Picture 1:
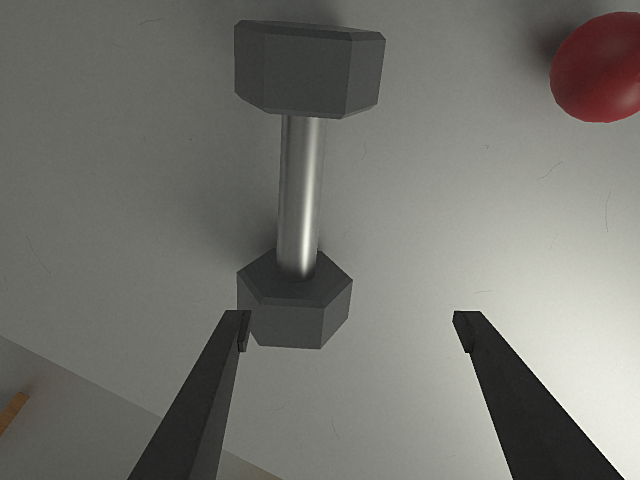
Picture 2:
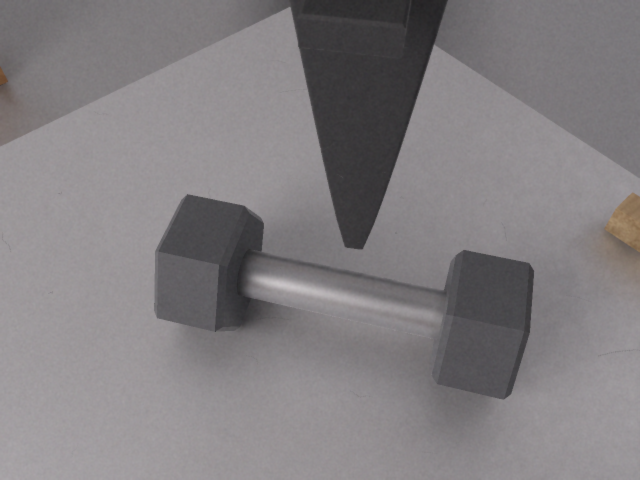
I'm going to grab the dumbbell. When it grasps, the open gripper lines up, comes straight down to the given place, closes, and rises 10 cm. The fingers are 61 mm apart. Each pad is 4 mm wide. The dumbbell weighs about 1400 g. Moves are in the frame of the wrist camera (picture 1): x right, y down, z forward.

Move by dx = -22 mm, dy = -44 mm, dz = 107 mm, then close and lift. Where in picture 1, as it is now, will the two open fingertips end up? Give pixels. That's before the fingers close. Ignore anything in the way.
(241, 201) and (353, 202)

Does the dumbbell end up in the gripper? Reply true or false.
false

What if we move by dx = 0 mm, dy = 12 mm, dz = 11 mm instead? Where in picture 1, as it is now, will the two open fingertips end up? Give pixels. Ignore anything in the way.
(255, 346) and (441, 347)

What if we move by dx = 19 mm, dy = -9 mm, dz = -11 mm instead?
(315, 288) and (532, 289)

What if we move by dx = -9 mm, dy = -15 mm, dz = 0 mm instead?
(224, 266) and (424, 267)
